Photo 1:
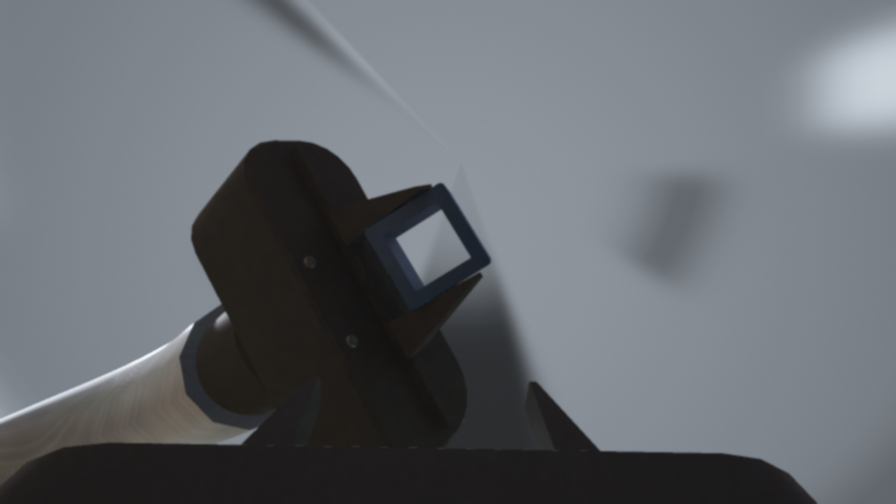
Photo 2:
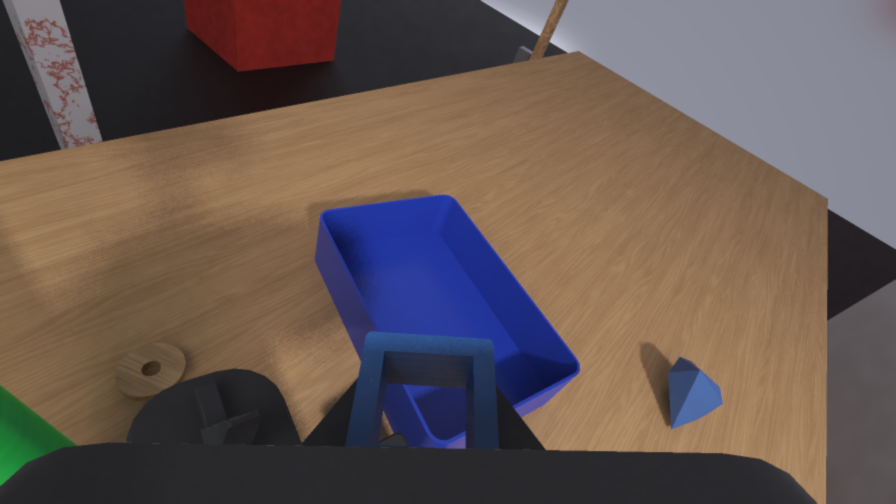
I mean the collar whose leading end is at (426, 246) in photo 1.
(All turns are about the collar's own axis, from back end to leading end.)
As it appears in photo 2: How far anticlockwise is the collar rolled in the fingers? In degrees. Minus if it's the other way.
-2
